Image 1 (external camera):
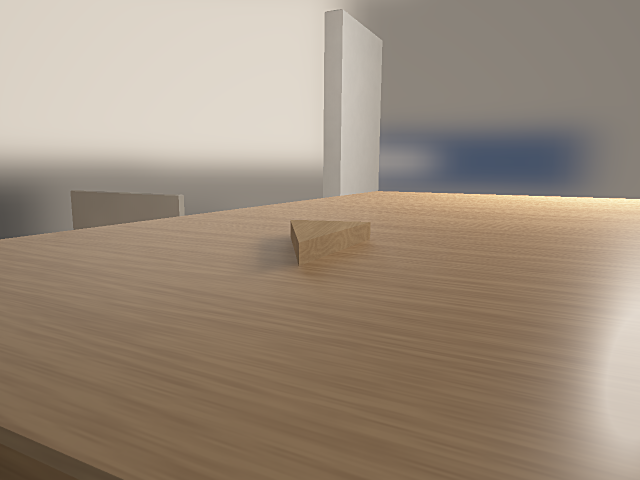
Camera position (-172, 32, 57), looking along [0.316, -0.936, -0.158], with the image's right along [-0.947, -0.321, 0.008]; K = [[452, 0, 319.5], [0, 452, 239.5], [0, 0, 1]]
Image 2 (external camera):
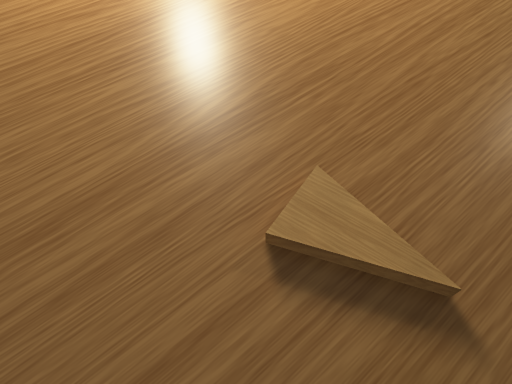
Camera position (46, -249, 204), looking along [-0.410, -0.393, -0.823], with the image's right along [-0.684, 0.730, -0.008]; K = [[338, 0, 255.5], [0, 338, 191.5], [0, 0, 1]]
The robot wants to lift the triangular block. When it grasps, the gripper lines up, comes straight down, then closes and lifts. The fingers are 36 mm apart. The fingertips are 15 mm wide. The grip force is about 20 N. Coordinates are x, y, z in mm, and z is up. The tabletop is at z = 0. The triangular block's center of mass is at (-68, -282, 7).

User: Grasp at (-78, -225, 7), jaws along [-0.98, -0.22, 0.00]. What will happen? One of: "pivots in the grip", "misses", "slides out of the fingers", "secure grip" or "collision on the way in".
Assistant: secure grip
